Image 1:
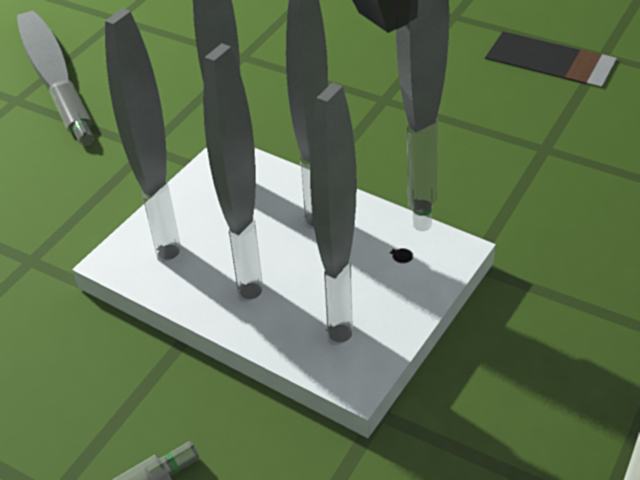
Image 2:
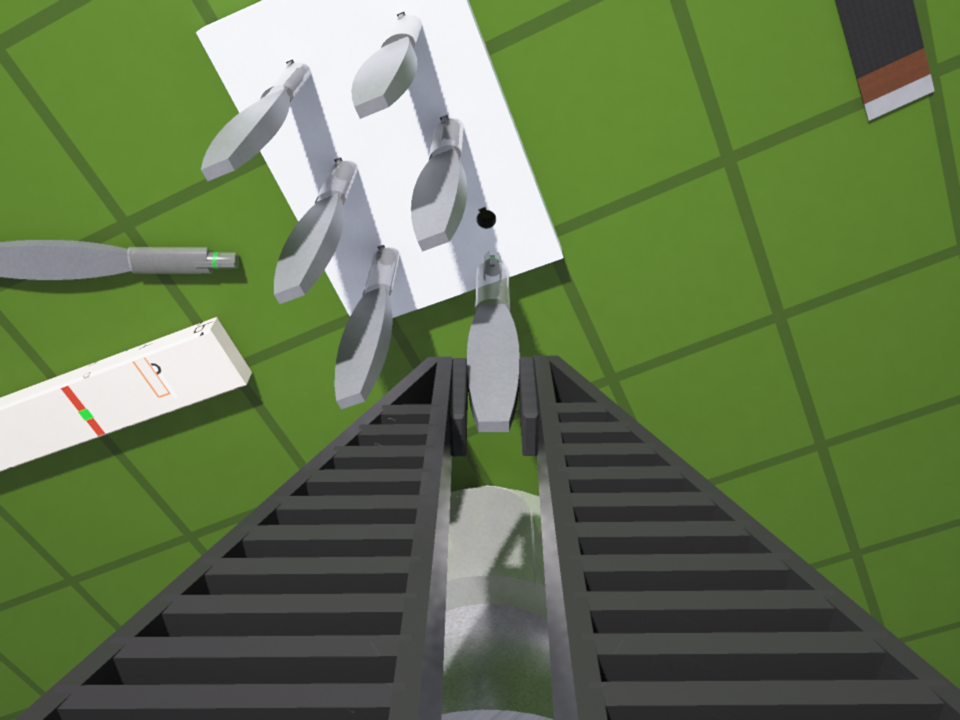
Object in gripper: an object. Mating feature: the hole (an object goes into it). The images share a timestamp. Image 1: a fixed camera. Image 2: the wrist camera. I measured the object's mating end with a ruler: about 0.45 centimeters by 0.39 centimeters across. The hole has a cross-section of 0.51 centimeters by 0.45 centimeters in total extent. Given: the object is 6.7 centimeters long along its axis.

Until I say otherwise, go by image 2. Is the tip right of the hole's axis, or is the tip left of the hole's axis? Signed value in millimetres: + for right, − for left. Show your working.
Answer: Tip at (492, 258), hole at (486, 219)
Gap along the axis ≈ 11.7 mm
Pushed straight in, it lands at (492, 237)
Its miss has a component of 5.8 px right
Scale that way ≈ 4.35 px/mm
Offset = 5.8 / 4.35 = 1.3 mm
Answer: 1.3
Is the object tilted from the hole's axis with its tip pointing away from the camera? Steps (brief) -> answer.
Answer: If it were straight, the object would be seen about 25° from end-on
It's seen about 22° from end-on
Its rear end leans 25 - 22 = 3° towards the camera, so its tip points away from the camera
Answer: yes
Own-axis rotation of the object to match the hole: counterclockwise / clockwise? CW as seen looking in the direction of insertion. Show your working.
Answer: Across its tip, its midline runs from (483, 258) to (501, 258)
Matched to the hole, that would run from (484, 261) to (500, 255)
So it's rolled about 21° clockwise
Answer: counterclockwise
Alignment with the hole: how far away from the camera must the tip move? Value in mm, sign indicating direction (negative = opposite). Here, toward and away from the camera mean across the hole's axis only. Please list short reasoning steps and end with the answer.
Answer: Image 2: tip at (492, 258), hole at (486, 219)
Image 1: tip at (422, 225), hole at (402, 255)
Let g be the gap along the axis, d the offset away from image 2's camera, and s the offset to the right in image 2
s ≈ 1.3 mm
In image 2 it looks 8.5 mm out along the axis: 0.38 g + 0.93 d - 0.01 s = 8.5
In image 1 it looks 6.3 mm out along the axis: 0.69 g - 0.55 d + 0.46 s = 6.3
Solving: g = 11.7 mm, d = 4.4 mm
Answer: -4.4
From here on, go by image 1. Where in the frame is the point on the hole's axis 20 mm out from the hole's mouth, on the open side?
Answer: (404, 186)
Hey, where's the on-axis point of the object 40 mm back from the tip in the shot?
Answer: (422, 59)
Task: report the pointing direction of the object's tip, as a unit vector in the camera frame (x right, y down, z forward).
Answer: [0.07, 0.73, 0.68]
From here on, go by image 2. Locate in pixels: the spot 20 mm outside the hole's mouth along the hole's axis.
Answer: (486, 256)
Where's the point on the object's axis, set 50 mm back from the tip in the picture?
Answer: (493, 372)
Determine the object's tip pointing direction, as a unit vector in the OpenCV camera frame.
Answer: [0.01, -0.49, 0.87]
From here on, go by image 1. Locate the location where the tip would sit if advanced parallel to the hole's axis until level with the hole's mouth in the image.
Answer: (420, 264)
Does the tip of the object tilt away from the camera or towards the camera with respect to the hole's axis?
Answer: towards
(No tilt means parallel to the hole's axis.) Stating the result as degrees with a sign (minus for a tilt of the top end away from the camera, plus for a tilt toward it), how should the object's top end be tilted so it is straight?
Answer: +2°
